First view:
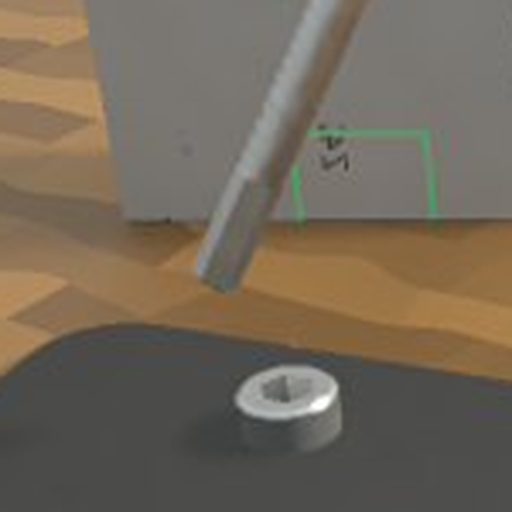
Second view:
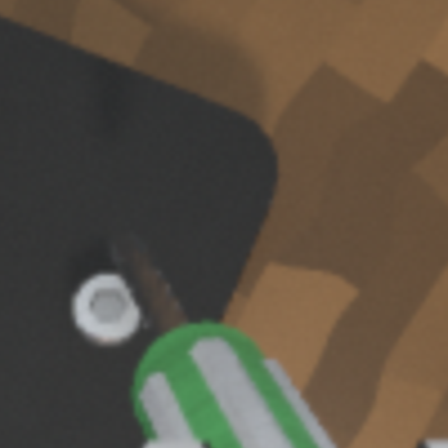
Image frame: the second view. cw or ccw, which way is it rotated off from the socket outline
ccw

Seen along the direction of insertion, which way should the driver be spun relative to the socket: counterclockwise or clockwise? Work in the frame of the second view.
It should be spun clockwise.

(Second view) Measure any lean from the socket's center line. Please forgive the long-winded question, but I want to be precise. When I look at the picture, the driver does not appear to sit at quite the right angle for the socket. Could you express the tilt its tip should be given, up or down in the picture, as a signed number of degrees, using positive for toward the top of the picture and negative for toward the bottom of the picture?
-30°

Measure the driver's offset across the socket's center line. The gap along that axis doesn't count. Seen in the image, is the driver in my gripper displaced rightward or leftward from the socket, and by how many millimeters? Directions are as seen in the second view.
Rightward, 2 mm

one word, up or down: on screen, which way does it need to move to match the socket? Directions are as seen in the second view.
down

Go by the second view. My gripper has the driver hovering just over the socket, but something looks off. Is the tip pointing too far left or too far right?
Too far left.

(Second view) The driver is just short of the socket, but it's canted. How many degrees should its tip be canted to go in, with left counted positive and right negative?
-8°
